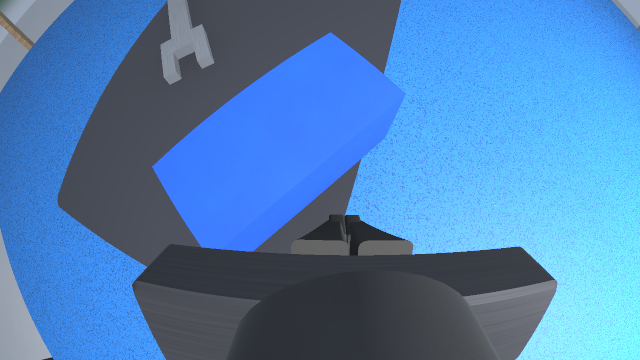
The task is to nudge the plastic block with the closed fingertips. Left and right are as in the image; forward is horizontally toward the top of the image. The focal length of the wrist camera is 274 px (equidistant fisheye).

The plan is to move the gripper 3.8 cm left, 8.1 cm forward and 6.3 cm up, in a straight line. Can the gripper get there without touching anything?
No

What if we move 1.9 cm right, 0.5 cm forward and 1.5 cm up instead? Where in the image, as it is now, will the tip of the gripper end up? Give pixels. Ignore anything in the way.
[382, 213]

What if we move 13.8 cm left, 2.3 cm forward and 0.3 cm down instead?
[142, 188]

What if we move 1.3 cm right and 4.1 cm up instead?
[381, 217]

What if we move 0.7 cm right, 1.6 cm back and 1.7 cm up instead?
[361, 255]

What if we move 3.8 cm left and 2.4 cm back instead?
[275, 268]
